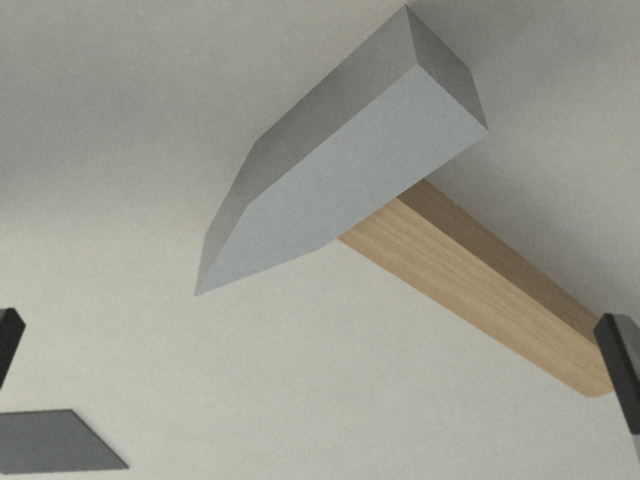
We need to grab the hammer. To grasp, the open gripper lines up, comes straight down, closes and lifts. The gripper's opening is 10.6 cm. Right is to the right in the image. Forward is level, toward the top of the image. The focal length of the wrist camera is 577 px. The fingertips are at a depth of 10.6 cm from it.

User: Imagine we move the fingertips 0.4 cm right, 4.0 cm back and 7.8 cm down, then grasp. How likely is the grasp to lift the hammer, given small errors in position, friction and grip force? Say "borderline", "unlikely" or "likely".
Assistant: borderline

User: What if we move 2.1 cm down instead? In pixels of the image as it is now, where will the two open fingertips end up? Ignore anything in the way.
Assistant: (55, 231) and (565, 237)

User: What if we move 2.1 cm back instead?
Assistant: (60, 371) and (561, 375)

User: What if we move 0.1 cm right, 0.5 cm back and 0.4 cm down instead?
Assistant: (45, 314) and (588, 319)

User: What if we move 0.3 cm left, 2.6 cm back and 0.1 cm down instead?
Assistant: (53, 379) and (537, 382)
